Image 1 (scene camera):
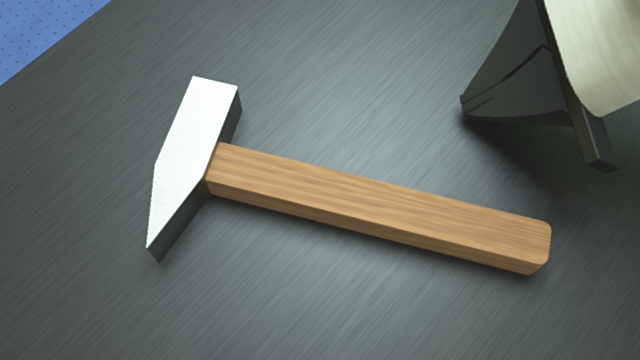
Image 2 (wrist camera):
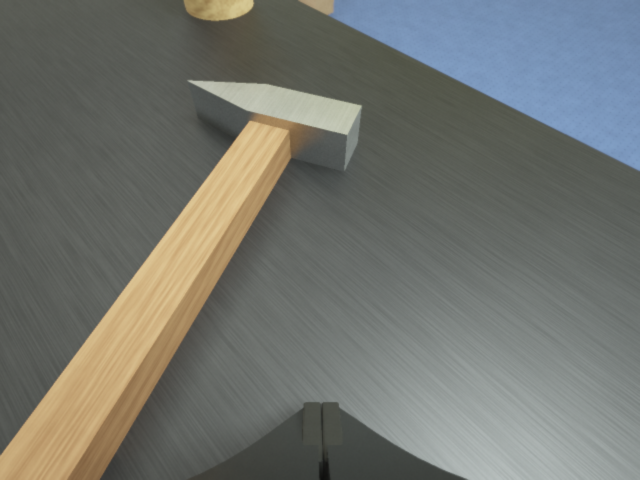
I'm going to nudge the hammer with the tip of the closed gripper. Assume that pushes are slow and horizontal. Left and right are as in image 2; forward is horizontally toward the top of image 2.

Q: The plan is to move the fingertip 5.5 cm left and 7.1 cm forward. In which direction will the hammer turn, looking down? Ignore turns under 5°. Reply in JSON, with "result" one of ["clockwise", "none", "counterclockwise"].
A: {"result": "clockwise"}
